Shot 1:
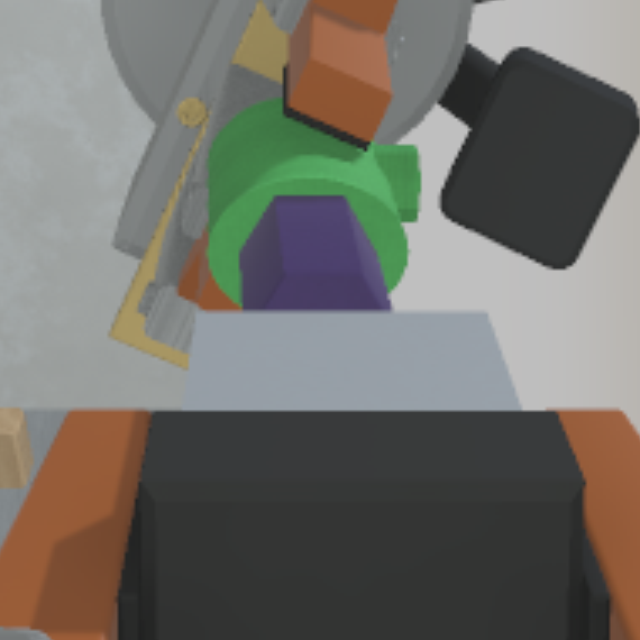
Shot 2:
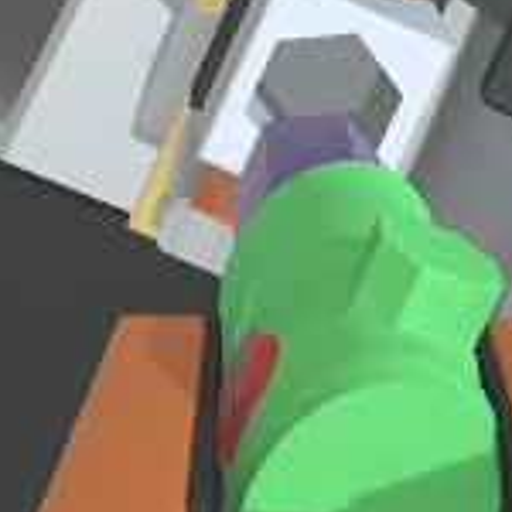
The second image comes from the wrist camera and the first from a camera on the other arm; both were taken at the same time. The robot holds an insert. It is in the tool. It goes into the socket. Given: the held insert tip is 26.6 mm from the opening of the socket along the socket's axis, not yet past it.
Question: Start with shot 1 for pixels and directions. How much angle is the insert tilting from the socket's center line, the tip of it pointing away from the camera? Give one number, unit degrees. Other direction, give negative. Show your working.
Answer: Tip at (321, 336)
50 mm back along its center line: (295, 173)
If it were straight, that would be at (312, 198)
The difference has a component of 25.9 px toward the camera
At about 8.33 px/mm, that's 25.9 / 8.33 = 3.1 mm
Its tail end leans asin(3.1 / 50) = 4° that way, so its tip points away from the camera
=> 4

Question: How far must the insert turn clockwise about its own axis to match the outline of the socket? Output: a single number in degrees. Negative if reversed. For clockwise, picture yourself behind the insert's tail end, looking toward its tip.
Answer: 1

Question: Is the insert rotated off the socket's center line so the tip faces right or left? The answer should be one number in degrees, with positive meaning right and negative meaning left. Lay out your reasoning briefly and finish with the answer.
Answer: Tip at (321, 336)
50 mm back along its center line: (295, 173)
If it were straight, that would be at (312, 198)
The difference has a component of 14.5 px left
At about 8.57 px/mm, that's 14.5 / 8.57 = 1.7 mm
Its tail end leans asin(1.7 / 50) = 2° that way, so its tip points right
=> 2

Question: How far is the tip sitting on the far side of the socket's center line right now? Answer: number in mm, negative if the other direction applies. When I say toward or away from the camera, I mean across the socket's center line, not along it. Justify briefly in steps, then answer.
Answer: Shot 1: tip at (321, 336), socket at (340, 432)
Shot 2: tip at (311, 180), socket at (323, 104)
Let g be the gap along the axis, d the offset away from shot 1's camera, and s the offset to the right in shot 1
s ≈ -0.9 mm
In shot 1 it looks 8.5 mm out along the axis: 0.37 g - 0.93 d - 0.01 s = 8.5
In shot 2 it looks -1.7 mm across the axis (right is positive): -0.83 d + 0.56 s = -1.7
Solving: g = 26.6 mm, d = 1.4 mm
=> 1.4
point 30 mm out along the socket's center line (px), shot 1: (329, 308)
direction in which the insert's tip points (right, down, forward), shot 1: [0.04, 0.25, -0.97]
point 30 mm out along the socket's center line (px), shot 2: (331, 191)
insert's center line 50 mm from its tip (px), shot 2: (356, 464)
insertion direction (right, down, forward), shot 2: [0.02, -0.17, 0.98]
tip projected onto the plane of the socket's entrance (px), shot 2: (307, 105)
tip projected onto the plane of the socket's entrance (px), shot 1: (329, 451)
